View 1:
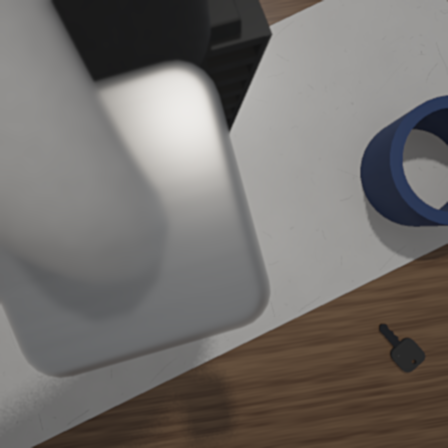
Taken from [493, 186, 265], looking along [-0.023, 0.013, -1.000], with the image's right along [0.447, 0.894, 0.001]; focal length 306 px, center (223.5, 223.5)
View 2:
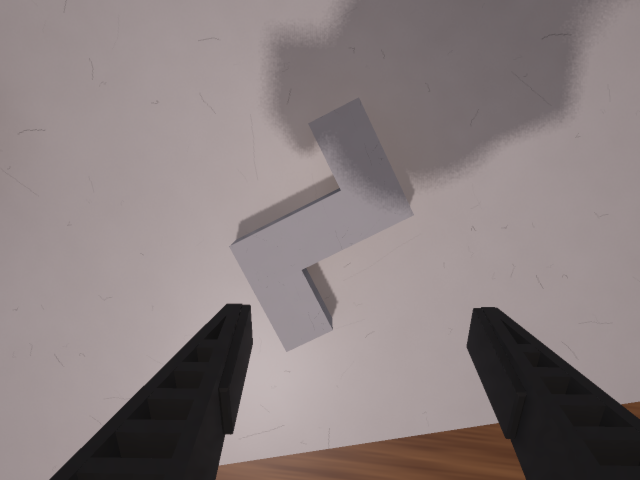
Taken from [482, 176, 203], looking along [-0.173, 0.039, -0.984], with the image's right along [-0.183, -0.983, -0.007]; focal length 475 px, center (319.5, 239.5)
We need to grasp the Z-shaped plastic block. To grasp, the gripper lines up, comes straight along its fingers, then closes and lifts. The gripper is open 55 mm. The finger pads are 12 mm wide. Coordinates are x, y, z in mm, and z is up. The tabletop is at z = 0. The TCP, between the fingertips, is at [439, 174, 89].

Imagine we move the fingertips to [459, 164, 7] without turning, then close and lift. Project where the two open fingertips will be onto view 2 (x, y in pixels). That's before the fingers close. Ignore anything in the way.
[294, 203] and [427, 205]

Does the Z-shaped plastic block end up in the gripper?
No
